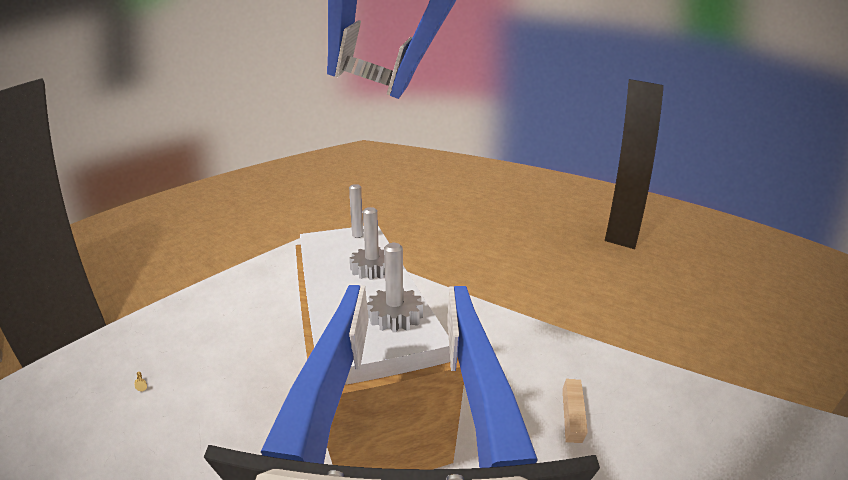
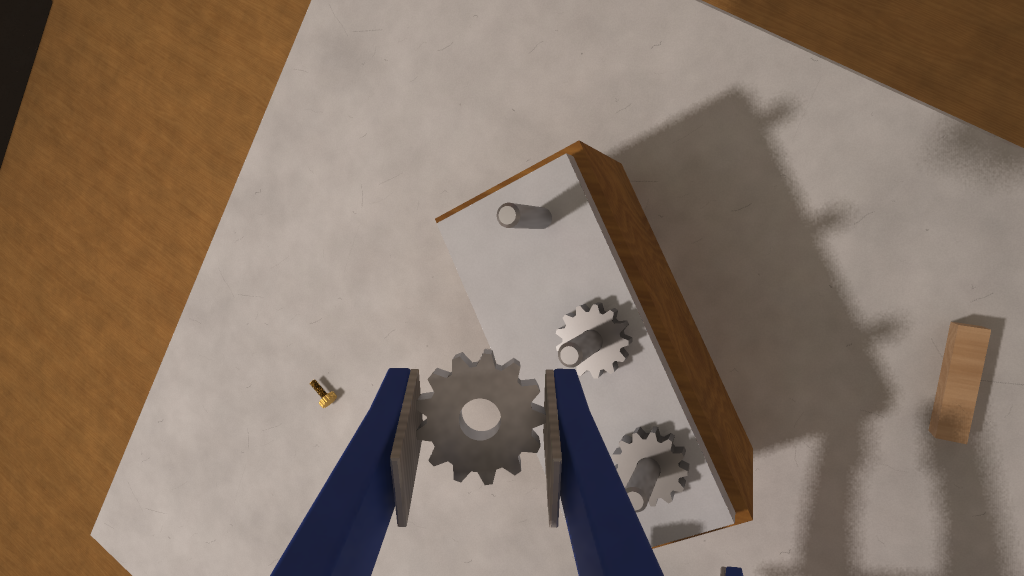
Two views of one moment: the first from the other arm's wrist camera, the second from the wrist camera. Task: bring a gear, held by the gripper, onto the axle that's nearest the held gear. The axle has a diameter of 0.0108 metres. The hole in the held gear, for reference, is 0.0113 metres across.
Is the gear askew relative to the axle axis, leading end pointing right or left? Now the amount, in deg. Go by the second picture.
left, 20 degrees
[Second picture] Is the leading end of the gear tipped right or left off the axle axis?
left
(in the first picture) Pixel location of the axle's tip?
[369, 209]
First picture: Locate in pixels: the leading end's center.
[366, 78]
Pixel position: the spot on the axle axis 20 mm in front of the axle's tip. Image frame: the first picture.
[368, 182]
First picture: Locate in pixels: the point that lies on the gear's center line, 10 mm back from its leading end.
[372, 64]
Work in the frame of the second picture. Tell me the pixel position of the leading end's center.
[481, 411]
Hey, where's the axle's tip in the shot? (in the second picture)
[569, 355]
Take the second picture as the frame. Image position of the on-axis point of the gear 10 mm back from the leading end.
[480, 419]
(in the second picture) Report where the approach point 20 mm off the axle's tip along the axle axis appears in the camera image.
[555, 364]
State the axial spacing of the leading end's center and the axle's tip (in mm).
93.4 mm
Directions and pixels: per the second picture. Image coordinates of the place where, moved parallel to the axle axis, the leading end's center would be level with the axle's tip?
[569, 355]
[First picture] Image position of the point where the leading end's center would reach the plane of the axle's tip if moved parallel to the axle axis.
[370, 209]
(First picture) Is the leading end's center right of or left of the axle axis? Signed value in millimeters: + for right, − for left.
0.1
